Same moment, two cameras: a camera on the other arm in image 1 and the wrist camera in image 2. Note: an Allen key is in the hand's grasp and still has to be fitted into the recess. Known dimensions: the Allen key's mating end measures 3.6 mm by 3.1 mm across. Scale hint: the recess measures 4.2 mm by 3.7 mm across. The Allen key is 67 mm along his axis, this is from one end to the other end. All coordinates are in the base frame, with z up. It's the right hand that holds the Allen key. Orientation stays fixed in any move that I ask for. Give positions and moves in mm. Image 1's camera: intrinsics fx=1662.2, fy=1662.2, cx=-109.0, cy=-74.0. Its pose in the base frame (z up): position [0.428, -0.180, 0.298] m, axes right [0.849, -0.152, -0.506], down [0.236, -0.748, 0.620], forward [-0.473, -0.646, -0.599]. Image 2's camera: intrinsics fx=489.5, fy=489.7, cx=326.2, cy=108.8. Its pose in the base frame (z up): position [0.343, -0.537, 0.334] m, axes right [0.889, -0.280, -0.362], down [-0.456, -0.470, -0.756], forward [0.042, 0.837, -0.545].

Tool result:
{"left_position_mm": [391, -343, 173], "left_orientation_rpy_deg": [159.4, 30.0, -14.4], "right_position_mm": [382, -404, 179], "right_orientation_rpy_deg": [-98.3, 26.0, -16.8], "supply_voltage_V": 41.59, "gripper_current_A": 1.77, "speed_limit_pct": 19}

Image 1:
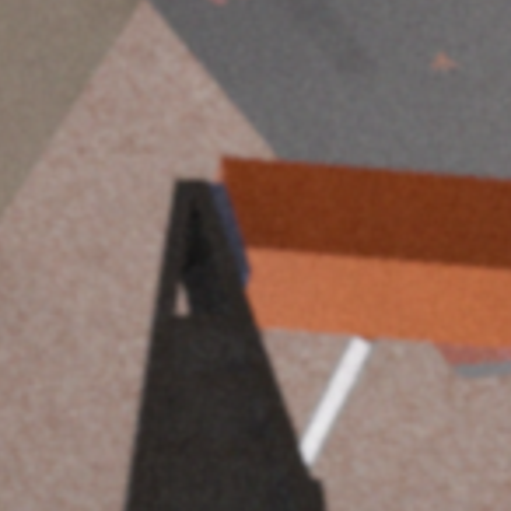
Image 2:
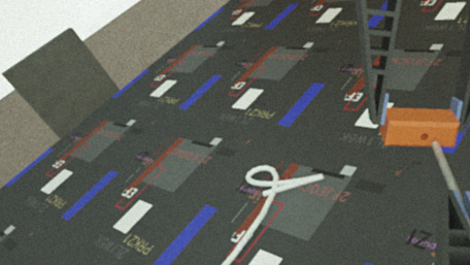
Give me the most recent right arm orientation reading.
[-98.3, 26.0, -16.8]
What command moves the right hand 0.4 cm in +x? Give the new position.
[386, -404, 179]
